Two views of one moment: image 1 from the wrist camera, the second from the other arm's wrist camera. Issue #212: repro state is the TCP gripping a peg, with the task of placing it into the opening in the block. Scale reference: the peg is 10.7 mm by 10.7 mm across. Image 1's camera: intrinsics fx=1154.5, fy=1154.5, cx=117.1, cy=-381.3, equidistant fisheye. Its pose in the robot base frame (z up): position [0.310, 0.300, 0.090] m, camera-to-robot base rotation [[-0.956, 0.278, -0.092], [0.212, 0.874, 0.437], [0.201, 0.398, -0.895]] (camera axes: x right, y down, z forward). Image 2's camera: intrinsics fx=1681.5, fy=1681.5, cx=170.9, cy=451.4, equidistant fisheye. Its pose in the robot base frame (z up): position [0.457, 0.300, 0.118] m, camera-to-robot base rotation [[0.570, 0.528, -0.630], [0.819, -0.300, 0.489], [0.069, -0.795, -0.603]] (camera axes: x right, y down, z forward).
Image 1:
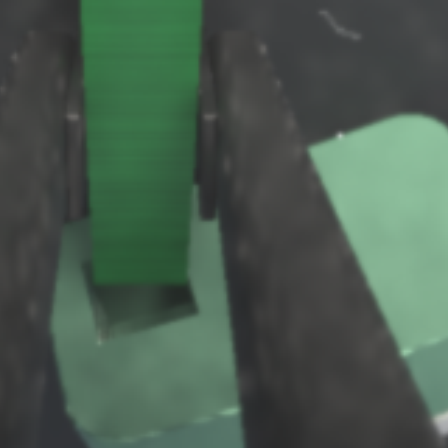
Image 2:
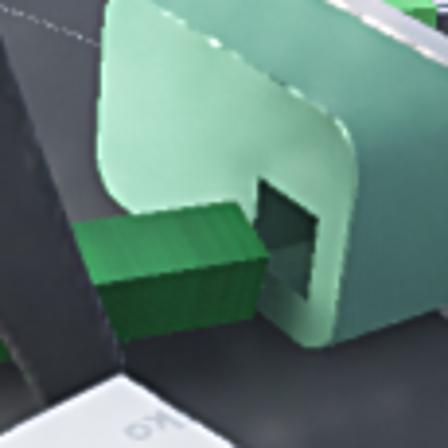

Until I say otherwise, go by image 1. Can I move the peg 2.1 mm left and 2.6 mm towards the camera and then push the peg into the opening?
No. Tilt the peg's tail end 12° left, pivoting on its leading end. Twist it 13° counterclockwise, as seen from its tail end. Then make that move, and slide it straight in.

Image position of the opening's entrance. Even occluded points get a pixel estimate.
[138, 288]

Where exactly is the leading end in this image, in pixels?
[140, 249]

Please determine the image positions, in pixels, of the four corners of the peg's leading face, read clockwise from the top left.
[96, 213], [185, 213], [187, 285], [94, 285]

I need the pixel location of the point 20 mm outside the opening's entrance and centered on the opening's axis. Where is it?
[101, 199]

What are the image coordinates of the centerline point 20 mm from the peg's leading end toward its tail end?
[141, 145]

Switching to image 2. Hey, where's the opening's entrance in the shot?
[283, 238]

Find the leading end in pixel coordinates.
[246, 258]

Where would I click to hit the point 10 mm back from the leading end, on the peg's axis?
[173, 270]

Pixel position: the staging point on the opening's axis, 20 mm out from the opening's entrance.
[152, 277]

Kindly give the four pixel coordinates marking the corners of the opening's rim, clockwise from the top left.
[258, 175], [319, 217], [308, 301], [249, 257]

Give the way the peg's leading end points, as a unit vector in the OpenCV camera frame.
[0.92, -0.19, 0.35]

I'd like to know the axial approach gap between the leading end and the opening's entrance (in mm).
4.2

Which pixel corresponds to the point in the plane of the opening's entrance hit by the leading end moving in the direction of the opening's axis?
[272, 250]

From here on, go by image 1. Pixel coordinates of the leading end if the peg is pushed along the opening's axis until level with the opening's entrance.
[147, 266]

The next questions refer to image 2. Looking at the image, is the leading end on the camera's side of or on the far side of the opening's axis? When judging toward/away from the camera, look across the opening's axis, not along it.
far side

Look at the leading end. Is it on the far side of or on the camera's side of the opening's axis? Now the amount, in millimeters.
3.1 mm to the far side
